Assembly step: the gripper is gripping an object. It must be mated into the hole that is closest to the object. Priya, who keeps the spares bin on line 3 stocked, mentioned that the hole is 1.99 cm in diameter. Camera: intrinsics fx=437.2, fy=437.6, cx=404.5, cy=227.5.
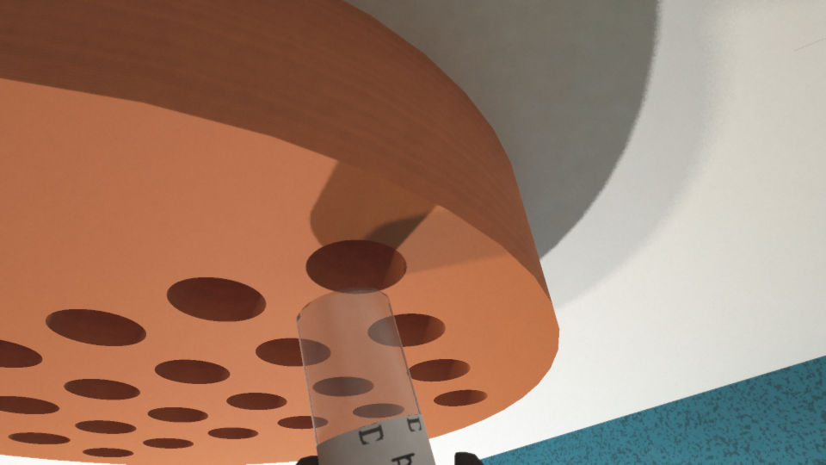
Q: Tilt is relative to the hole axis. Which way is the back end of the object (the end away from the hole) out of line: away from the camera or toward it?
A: Away from the camera

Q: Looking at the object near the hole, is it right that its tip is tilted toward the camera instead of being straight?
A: Yes

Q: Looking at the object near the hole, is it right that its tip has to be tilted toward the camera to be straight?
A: No

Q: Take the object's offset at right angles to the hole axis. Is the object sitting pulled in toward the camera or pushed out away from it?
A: Pulled in toward the camera, 1 mm.

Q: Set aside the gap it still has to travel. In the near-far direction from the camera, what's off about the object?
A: It's too near the camera.

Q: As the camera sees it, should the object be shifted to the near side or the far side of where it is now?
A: the far side

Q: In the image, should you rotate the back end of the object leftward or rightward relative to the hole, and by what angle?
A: Leftward, 13°

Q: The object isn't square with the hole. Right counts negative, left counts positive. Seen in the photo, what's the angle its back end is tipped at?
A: -13°

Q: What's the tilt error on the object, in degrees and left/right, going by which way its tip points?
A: 13° left

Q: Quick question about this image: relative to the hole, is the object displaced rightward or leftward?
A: It's displaced leftward.
